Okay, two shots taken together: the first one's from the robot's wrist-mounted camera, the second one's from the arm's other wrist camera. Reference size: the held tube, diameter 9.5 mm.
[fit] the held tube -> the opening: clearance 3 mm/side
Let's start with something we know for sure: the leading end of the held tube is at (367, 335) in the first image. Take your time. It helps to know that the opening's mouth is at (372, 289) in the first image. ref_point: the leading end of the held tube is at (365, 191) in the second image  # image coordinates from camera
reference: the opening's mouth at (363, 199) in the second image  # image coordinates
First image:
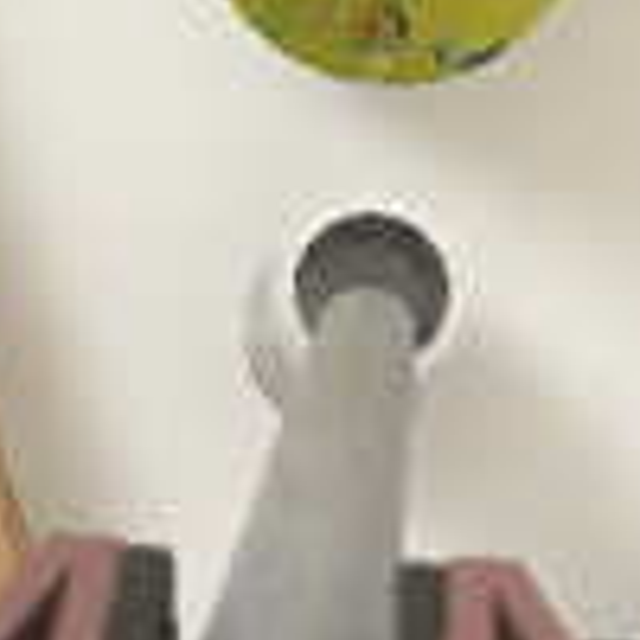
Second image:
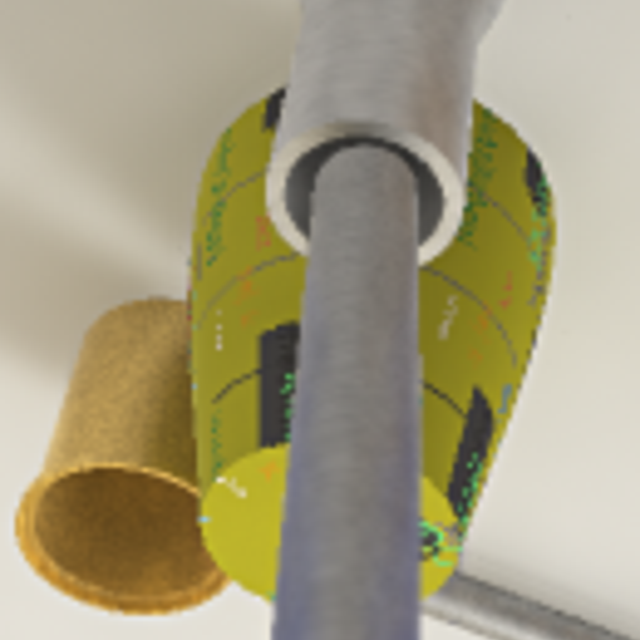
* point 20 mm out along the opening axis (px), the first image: (382, 271)
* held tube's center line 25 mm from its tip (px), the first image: (358, 376)
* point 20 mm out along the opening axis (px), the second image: (343, 330)
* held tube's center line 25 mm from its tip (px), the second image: (360, 316)
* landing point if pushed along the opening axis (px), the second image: (370, 160)
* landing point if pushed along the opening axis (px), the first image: (365, 338)

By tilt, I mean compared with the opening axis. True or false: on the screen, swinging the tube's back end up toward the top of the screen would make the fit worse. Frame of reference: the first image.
False

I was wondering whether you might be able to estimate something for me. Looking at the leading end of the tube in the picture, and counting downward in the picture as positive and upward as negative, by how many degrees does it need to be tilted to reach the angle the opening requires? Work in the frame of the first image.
+11.8°

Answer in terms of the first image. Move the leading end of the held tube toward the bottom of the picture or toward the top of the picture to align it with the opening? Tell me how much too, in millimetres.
5 mm up

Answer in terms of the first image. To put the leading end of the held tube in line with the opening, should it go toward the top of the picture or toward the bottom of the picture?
up

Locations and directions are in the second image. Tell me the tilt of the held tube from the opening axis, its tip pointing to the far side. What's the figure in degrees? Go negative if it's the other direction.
12.2

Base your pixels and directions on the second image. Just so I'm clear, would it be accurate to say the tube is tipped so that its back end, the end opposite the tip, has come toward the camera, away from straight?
Yes
